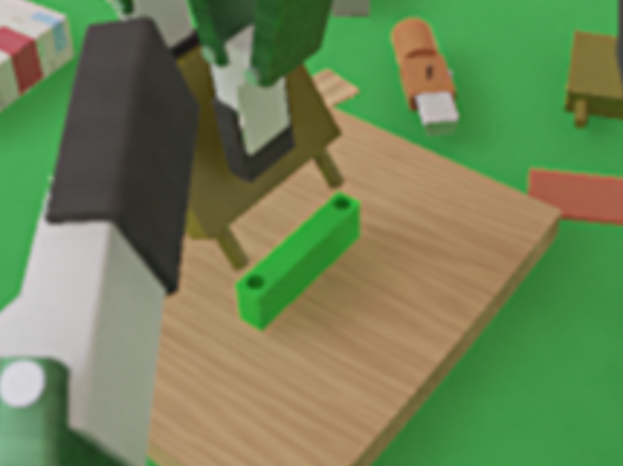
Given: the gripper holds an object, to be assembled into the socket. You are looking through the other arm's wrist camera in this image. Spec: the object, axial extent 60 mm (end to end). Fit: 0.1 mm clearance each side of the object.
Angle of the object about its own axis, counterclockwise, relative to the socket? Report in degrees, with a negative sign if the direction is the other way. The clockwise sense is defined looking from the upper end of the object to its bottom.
-5

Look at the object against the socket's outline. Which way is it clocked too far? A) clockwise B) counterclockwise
A

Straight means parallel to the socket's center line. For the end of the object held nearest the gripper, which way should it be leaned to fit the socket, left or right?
right

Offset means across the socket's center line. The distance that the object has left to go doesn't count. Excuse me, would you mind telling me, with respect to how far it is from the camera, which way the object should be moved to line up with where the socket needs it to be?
Farther from the camera

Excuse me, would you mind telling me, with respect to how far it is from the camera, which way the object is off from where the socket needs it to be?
Too near the camera

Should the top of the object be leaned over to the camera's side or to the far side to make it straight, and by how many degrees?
To the camera's side, 24 degrees.

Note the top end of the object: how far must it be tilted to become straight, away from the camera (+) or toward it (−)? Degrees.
-24°

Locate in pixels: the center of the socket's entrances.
(300, 241)

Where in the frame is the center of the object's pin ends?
(292, 224)

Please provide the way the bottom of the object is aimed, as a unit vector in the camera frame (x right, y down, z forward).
[0.46, 0.87, 0.17]

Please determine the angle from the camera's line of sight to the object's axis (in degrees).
71

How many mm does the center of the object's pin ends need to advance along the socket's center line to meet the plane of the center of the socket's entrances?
10.1 mm

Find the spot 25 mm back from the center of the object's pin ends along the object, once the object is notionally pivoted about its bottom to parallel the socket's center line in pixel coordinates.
(288, 163)

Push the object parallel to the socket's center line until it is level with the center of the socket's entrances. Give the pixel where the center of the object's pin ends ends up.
(293, 247)
